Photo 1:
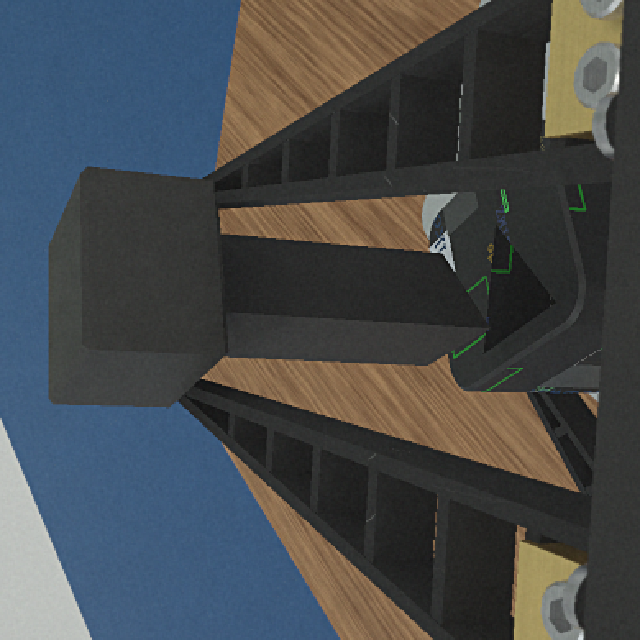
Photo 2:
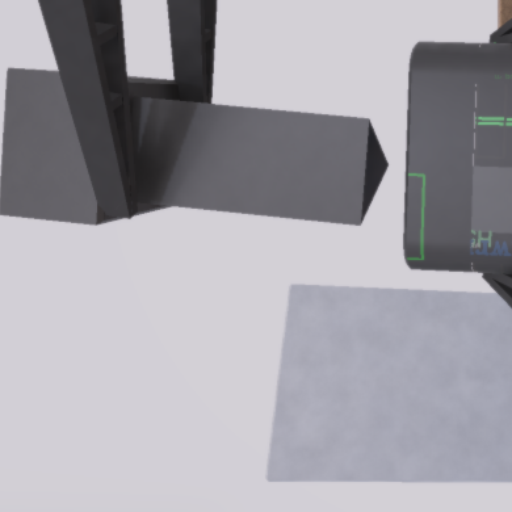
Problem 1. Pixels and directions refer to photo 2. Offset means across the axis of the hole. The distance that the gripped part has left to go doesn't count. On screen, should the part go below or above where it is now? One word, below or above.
above
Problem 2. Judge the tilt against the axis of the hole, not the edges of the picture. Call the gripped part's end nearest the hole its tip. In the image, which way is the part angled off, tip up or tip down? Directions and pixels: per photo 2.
Tip down
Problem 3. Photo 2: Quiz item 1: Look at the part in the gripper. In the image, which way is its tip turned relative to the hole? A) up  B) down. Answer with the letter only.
B
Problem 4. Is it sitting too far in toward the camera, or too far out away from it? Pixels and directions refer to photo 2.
Too far in toward the camera
